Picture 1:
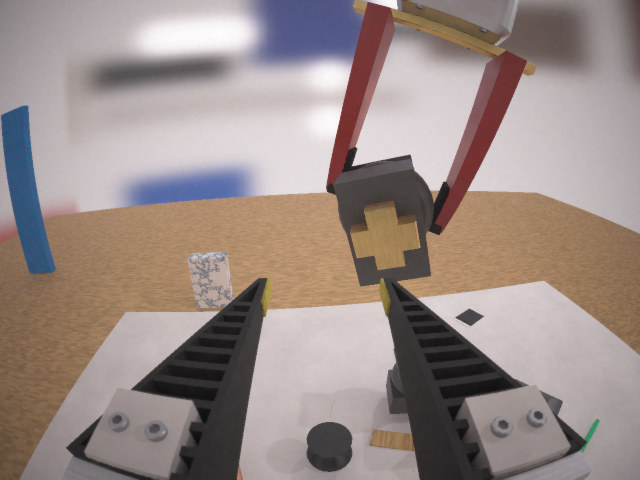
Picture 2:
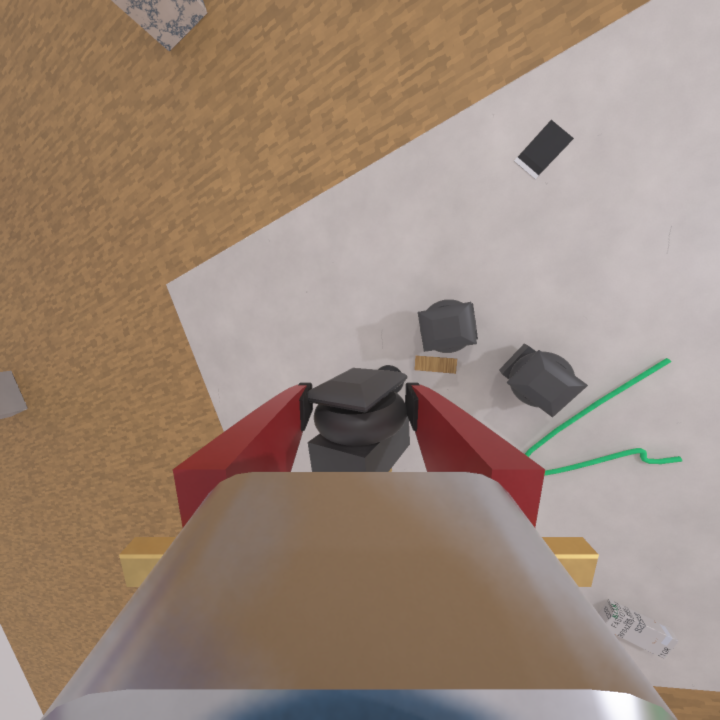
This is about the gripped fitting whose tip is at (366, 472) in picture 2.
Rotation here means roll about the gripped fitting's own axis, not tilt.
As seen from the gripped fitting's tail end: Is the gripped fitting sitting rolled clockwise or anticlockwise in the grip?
clockwise

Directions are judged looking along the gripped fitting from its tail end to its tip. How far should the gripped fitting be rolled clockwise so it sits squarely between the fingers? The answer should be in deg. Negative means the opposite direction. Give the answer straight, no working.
-32

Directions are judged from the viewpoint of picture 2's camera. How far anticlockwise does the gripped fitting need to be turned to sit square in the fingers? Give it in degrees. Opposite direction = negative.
32

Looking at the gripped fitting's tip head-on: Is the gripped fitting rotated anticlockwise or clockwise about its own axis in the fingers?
anticlockwise

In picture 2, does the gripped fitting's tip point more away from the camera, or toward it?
away
